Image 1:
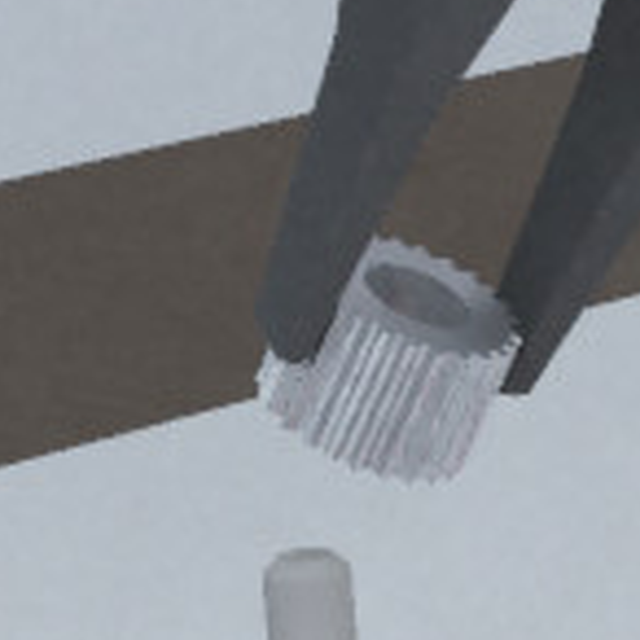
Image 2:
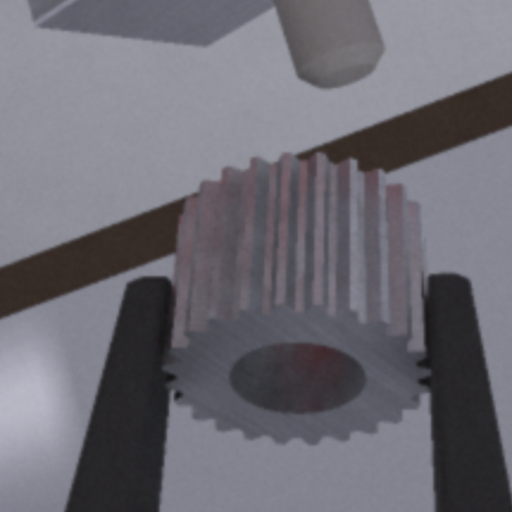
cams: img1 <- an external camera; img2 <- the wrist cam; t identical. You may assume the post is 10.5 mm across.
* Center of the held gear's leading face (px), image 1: [361, 418]
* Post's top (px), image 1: [305, 555]
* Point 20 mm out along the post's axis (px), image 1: [291, 388]
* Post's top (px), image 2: [346, 76]
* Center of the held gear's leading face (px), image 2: [302, 229]
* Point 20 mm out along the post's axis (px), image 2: [403, 249]
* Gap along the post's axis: 14.4 mm
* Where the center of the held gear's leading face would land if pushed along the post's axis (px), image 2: [265, 106]
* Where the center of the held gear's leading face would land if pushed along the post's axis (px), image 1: [370, 537]
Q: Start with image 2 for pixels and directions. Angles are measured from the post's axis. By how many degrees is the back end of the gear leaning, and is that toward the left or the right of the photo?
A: 15°, toward the left.
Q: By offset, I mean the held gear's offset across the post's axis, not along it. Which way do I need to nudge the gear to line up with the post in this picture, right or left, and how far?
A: Right, 9.6 mm
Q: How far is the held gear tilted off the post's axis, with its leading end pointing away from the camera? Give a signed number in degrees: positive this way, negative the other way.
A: 27
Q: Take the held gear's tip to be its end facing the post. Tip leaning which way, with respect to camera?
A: Away from the camera.
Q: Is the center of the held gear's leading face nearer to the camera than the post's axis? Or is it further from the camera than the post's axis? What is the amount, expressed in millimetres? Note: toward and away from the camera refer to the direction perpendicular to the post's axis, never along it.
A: Further, 1.1 mm
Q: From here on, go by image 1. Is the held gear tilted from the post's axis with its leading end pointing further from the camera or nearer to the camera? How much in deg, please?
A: Further, 17 degrees
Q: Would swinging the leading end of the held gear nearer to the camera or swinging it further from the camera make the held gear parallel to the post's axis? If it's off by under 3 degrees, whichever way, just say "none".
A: Nearer
